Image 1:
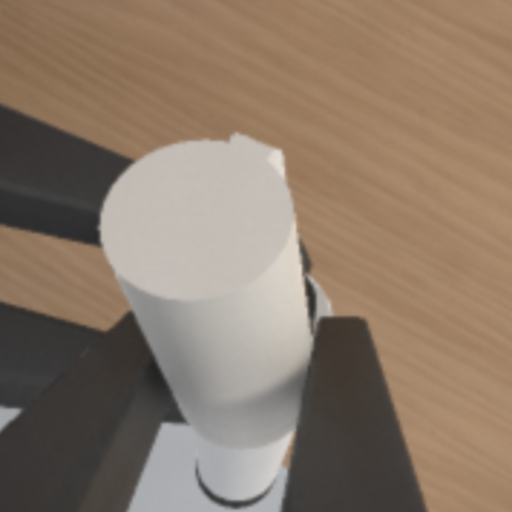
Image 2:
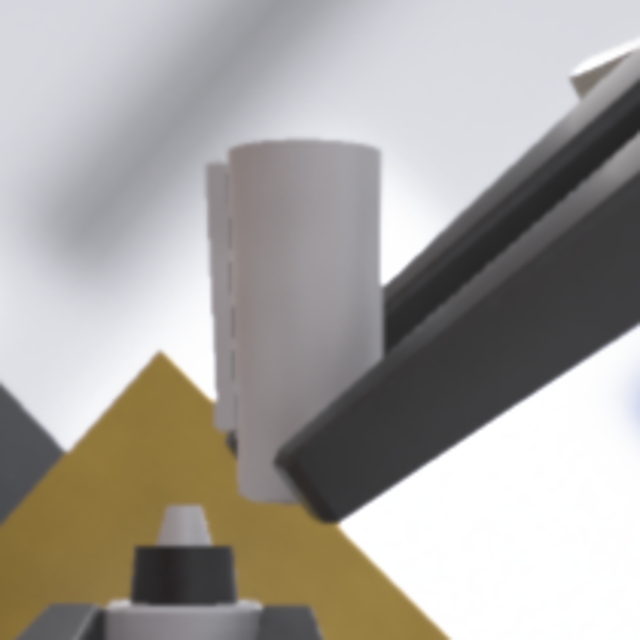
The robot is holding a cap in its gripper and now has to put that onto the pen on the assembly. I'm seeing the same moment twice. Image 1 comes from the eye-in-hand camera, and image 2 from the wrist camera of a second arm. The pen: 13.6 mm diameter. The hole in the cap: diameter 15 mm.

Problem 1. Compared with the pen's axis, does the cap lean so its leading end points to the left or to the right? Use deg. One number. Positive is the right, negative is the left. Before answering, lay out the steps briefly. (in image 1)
Leading end at (247, 384)
30 mm back along its center line: (213, 270)
If it were straight, that would be at (266, 295)
The difference has a component of 57.1 px to the left
At about 9.7 px/mm, that's 57.1 / 9.7 = 5.9 mm
Its back end leans asin(5.9 / 30) = 11° that way, so its leading end points to the right
=> 11

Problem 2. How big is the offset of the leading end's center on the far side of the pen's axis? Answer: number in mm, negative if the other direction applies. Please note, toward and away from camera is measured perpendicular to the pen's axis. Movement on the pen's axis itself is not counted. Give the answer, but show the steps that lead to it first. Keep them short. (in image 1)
Image 1: leading end at (247, 384), pen at (278, 286)
Image 2: leading end at (310, 492), pen at (184, 506)
Let g be the gap along the axis, d the offset away from image 1's camera, and s the offset to the right in image 1
s ≈ -1.2 mm
In image 1 it looks -13.6 mm out along the axis: 0.41 g + 0.91 d + 0.01 s = -13.6
In image 2 it looks 2.0 mm out along the axis: 1.0 g - 0.04 s = 2.0
Solving: g = 2.0 mm, d = -15.8 mm
=> -15.8

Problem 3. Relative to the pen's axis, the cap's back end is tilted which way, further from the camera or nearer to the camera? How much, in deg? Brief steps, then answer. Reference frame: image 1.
Leading end at (247, 384)
30 mm back along its center line: (213, 270)
If it were straight, that would be at (266, 295)
The difference has a component of 15.7 px further from the camera
At about 8.72 px/mm, that's 15.7 / 8.72 = 1.8 mm
Its back end leans asin(1.8 / 30) = 3° that way, so its leading end points nearer to the camera
=> 3° further
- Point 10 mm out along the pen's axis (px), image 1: (285, 255)
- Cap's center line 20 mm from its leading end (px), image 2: (307, 331)
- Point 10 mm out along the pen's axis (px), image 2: (184, 426)
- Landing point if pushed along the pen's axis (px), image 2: (310, 508)
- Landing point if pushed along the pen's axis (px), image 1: (246, 389)

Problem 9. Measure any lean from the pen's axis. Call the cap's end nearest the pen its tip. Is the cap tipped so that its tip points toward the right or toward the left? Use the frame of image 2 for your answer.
Its tip points toward the right.

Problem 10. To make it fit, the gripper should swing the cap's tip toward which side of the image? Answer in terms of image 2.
Left
